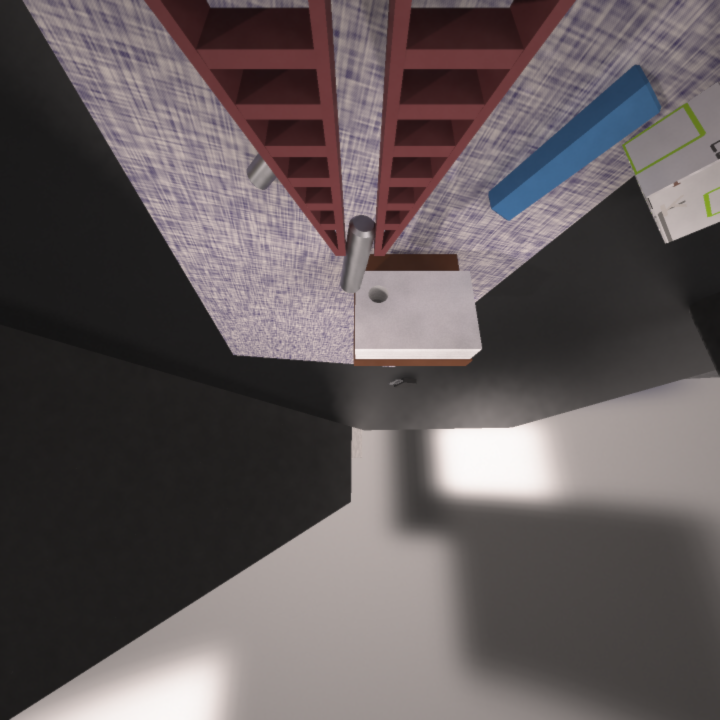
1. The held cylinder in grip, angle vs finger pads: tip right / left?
Left
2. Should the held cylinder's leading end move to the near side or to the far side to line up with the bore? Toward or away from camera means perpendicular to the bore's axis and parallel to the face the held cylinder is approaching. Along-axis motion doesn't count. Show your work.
Tip at [350, 285], bore at [378, 294]
Gap along the axis ≈ 14.2 mm
Pushed straight in, it lands at [351, 300]
Its miss has a component of 6.7 px to the near side
Scale that way ≈ 1.5 px/mm
Offset = 6.7 / 1.5 = 4.5 mm
Answer: Far side
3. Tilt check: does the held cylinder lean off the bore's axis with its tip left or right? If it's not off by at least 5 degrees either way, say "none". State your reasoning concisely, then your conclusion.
Tip at [350, 285]
30 mm back along its center line: [358, 244]
If it were straight, that would be at [347, 243]
The difference has a component of 11.3 px right
At about 2.38 px/mm, that's 11.3 / 2.38 = 4.7 mm
Its tail end leans asin(4.7 / 30) = 9° that way, so its tip points left
Answer: Left
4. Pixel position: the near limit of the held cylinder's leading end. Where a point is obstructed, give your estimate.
[349, 292]
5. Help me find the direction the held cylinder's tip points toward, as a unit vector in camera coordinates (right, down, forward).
[-0.16, 0.31, 0.94]
